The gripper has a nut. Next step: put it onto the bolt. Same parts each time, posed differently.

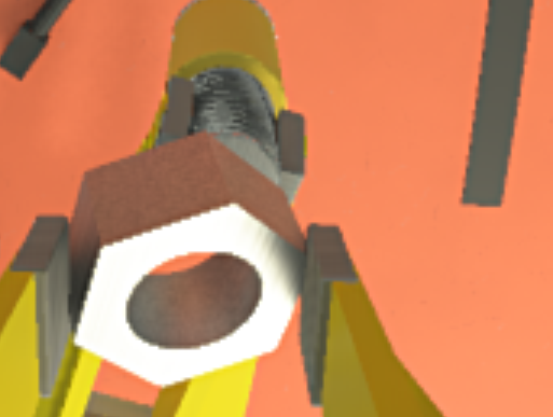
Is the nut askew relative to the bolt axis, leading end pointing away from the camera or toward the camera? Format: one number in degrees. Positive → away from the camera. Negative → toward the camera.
-14

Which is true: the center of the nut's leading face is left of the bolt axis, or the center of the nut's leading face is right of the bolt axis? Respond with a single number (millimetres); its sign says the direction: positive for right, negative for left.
-10.2

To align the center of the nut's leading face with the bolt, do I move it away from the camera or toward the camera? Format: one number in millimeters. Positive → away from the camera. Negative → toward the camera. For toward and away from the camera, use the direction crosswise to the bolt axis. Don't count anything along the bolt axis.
-0.5

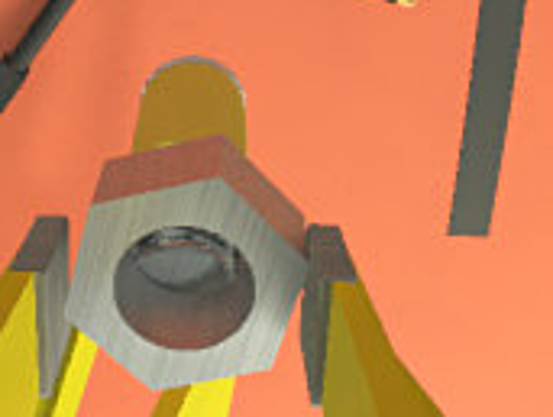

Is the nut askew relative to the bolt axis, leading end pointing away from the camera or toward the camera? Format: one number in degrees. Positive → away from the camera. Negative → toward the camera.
3

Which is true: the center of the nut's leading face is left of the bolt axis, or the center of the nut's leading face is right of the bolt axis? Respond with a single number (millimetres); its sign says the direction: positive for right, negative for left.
1.3

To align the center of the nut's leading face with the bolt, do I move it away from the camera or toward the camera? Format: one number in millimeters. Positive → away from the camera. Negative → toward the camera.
14.2

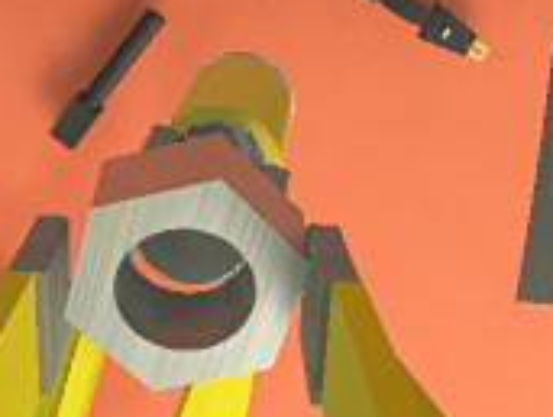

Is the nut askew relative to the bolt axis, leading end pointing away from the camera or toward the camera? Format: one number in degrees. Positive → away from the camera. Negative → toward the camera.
-3

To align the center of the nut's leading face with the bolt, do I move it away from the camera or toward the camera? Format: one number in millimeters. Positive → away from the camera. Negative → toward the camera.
2.0
